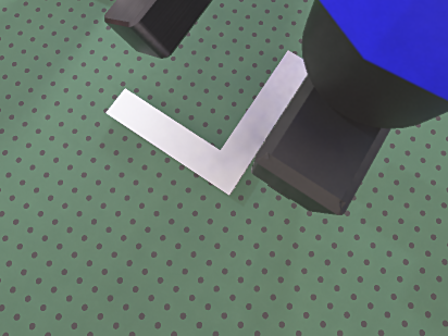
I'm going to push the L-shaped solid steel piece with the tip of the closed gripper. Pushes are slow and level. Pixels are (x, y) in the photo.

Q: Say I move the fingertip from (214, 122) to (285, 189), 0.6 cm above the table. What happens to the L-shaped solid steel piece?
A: It slides along with almost no turn.
